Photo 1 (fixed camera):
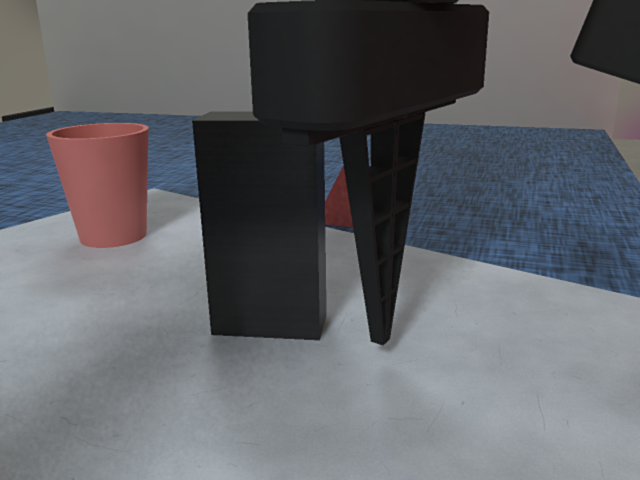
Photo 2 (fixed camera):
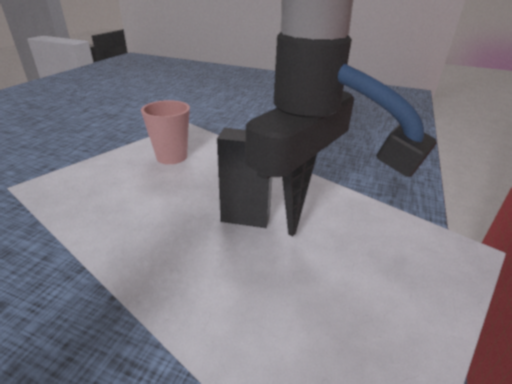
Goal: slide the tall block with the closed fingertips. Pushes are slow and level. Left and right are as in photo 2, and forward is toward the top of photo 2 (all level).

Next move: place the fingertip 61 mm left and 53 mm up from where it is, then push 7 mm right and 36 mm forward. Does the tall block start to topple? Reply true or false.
true
